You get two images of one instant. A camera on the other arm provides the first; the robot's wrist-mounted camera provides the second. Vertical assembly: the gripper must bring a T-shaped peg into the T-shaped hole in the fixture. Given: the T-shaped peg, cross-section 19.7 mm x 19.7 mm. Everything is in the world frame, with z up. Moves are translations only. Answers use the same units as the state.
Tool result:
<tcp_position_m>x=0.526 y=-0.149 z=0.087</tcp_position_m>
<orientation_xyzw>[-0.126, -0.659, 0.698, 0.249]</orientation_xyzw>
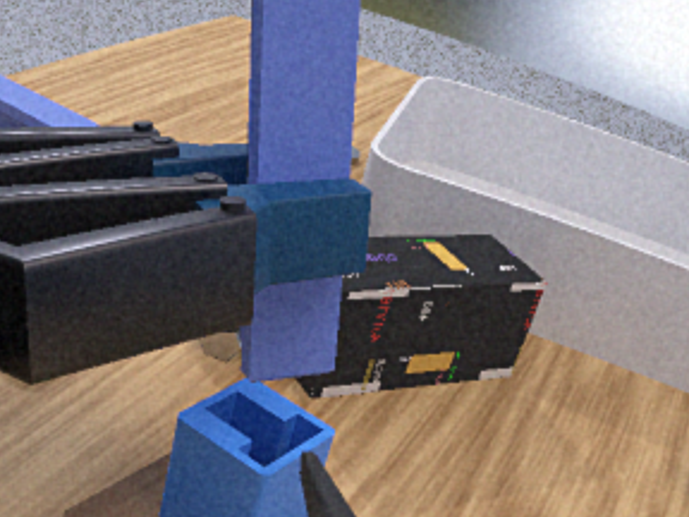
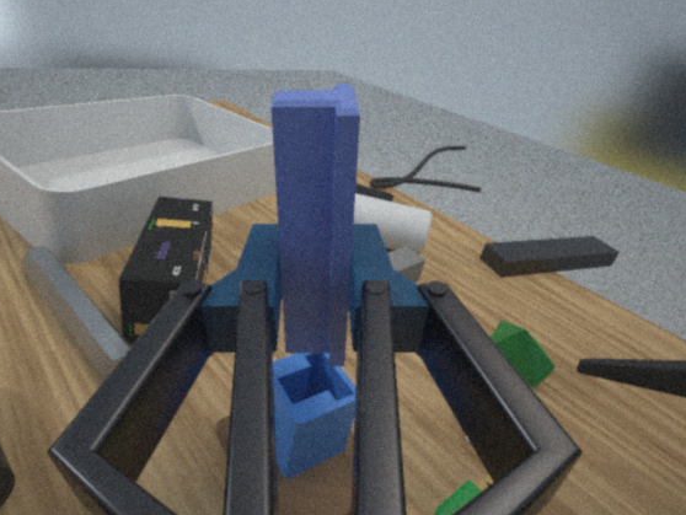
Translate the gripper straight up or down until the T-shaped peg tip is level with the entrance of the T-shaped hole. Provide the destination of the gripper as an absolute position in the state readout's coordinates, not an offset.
x=0.526 y=-0.149 z=0.071

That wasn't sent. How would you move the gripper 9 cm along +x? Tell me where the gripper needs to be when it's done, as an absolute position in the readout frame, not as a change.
x=0.616 y=-0.149 z=0.087
